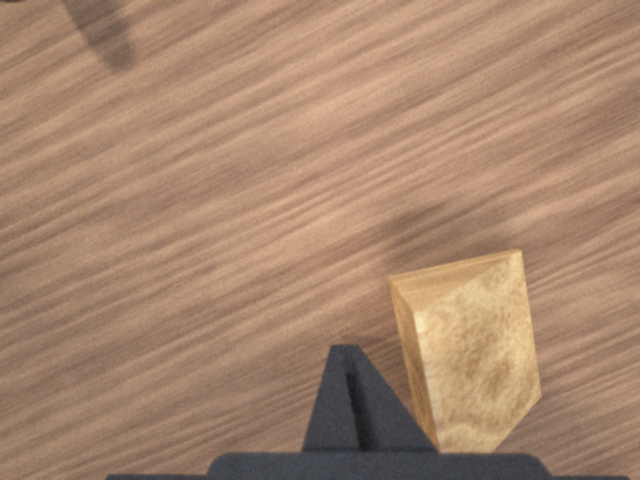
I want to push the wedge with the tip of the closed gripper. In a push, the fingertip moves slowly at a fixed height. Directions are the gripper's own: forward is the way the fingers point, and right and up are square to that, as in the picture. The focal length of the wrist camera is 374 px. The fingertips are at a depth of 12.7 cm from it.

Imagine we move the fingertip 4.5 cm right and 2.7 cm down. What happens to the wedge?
It slides, and turns counterclockwise by about 30° (seen from above).
